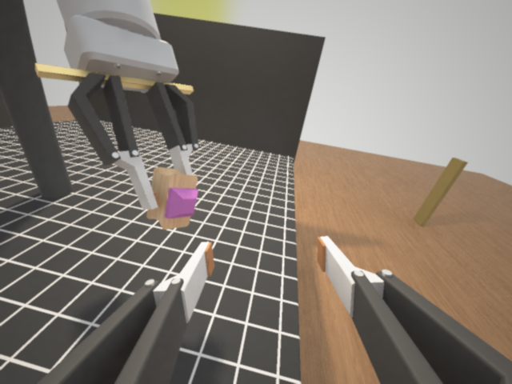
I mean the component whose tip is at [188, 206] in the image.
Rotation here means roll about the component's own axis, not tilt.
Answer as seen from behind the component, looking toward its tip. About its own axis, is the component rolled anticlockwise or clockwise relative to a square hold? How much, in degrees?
17.2 deg anticlockwise
